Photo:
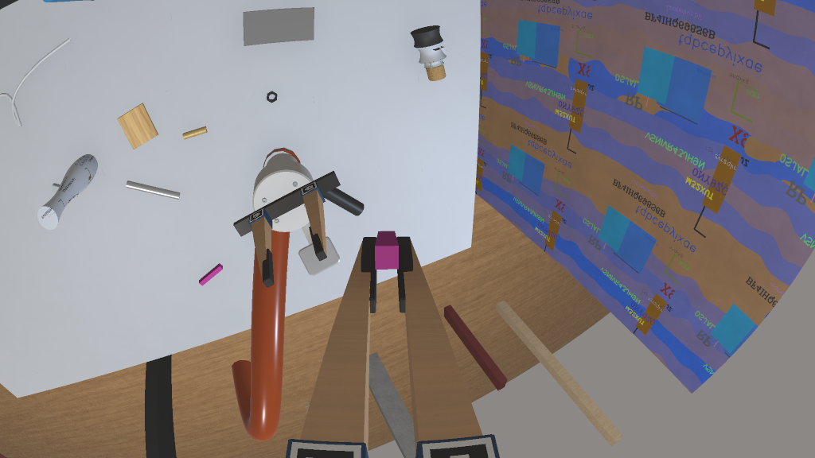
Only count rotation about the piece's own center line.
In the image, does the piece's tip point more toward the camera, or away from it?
Away
